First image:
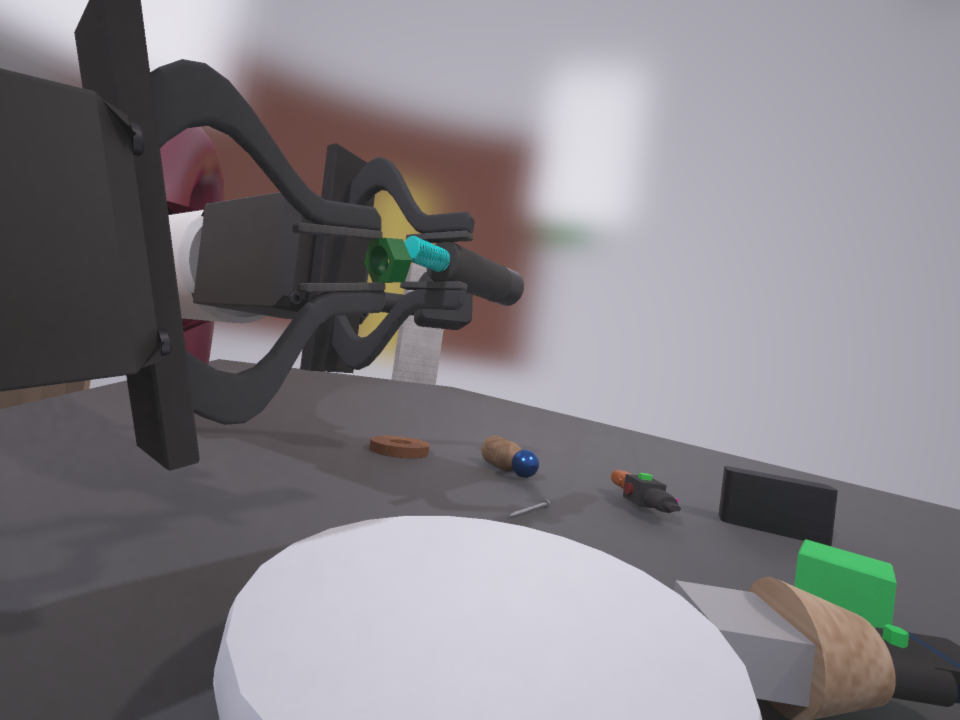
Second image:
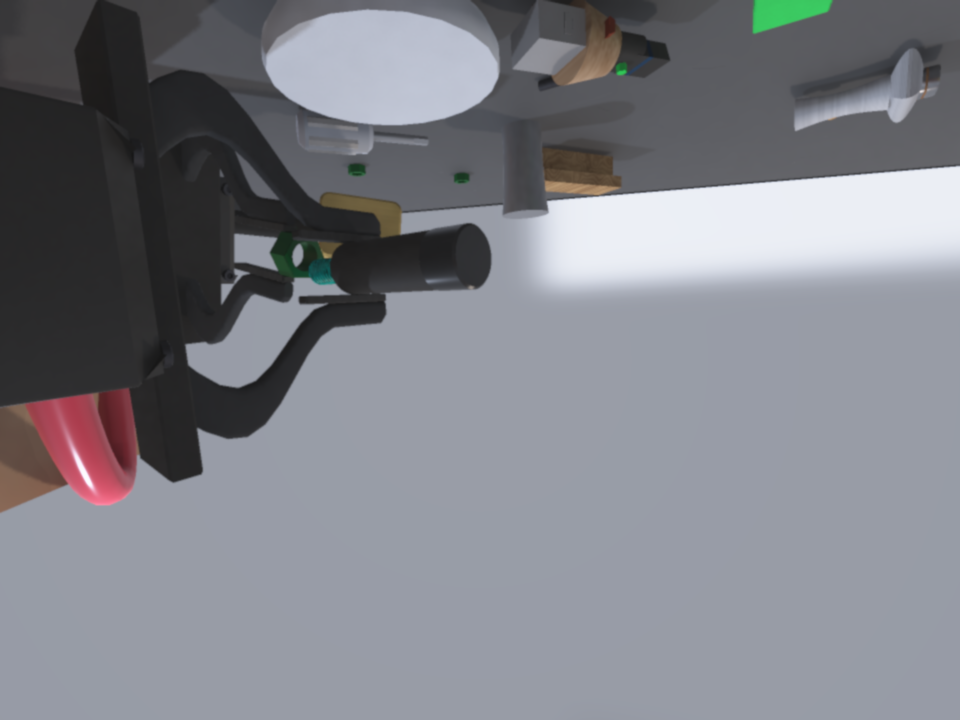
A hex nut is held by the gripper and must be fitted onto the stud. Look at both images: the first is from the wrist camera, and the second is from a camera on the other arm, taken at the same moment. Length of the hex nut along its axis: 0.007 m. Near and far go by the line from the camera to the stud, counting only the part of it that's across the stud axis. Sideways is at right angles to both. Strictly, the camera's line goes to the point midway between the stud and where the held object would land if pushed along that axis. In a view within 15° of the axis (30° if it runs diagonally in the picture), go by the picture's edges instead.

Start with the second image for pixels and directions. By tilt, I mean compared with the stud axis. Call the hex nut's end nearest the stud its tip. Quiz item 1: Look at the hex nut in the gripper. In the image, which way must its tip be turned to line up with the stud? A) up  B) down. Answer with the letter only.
A
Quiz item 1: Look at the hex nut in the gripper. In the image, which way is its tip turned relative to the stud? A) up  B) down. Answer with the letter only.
B
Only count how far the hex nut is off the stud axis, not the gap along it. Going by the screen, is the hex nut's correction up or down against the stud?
The correction is down on the screen.
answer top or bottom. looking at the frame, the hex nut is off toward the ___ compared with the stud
top
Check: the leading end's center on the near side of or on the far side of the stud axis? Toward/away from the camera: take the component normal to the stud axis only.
Near side
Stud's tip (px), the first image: (410, 248)
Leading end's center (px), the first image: (396, 261)
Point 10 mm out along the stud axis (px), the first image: (386, 238)
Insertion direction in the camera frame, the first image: [0.57, 0.08, 0.82]
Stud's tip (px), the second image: (319, 272)
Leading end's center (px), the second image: (305, 257)
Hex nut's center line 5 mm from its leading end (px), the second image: (294, 254)
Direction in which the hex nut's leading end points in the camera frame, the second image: [0.84, 0.26, -0.47]
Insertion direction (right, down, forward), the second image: [0.81, 0.06, -0.58]
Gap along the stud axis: 2.0 mm
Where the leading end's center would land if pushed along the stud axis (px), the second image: (309, 256)
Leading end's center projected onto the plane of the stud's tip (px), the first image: (401, 263)
